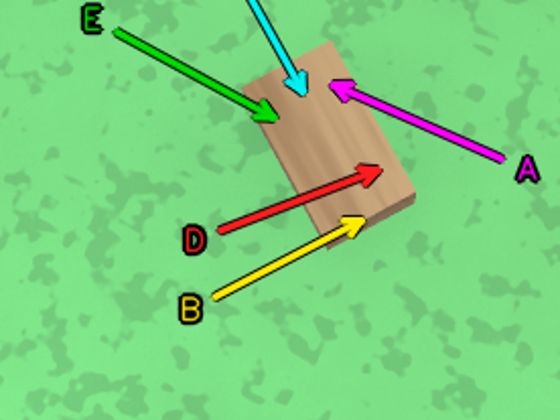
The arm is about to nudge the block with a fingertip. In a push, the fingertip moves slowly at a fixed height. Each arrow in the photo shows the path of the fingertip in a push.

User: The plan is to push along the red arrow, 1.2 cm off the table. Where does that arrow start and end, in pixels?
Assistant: From [220, 230] to [377, 170]

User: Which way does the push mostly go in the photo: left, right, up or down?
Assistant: right

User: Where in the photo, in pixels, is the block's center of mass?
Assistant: [329, 145]

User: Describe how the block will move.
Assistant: It slides, and turns counterclockwise by about 45° (seen from above).
